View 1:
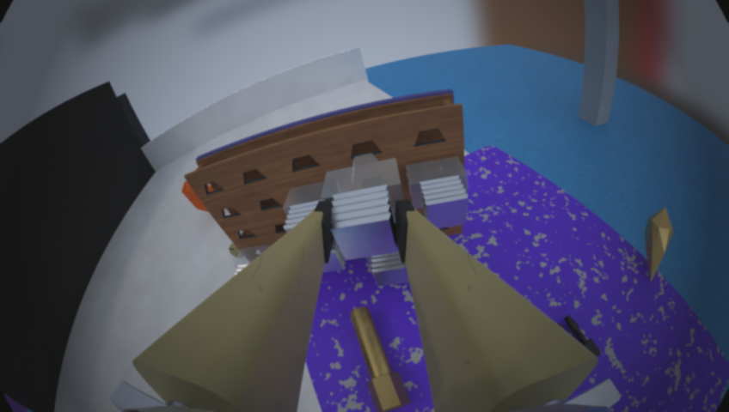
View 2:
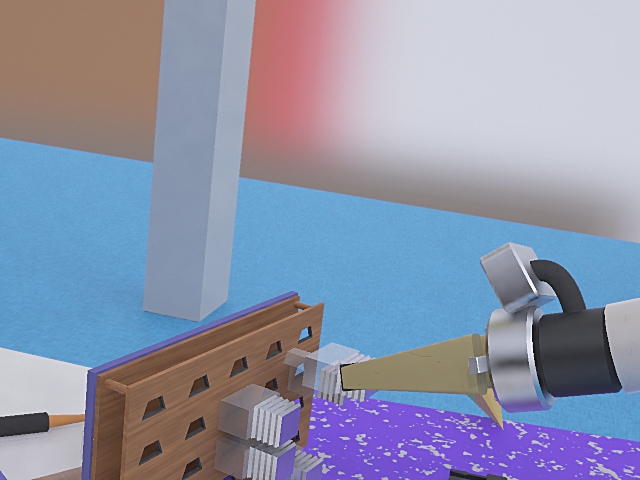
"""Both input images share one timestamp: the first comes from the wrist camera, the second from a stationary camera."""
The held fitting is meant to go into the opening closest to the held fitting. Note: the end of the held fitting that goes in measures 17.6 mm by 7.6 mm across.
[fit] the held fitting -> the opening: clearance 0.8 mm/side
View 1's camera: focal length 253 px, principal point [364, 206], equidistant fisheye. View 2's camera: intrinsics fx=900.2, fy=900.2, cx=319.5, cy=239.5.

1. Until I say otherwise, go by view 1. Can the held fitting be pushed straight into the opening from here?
Yes. It's lined up and straight, so guide it straight in.
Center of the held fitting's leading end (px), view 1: [364, 159]
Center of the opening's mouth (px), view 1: [364, 149]
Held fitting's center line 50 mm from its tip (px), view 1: [365, 215]
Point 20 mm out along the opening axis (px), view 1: [364, 165]
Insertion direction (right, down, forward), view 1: [0.01, -0.66, 0.75]
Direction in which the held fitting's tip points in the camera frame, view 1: [0.00, -0.66, 0.75]
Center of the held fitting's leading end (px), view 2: [290, 354]
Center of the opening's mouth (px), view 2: [274, 349]
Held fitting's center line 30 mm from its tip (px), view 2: [327, 366]
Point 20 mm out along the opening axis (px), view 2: [298, 357]
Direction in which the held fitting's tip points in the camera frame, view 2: [-0.87, -0.21, 0.45]
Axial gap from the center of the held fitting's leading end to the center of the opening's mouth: 13.1 mm
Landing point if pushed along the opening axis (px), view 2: [274, 349]
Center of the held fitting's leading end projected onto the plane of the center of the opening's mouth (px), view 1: [364, 149]
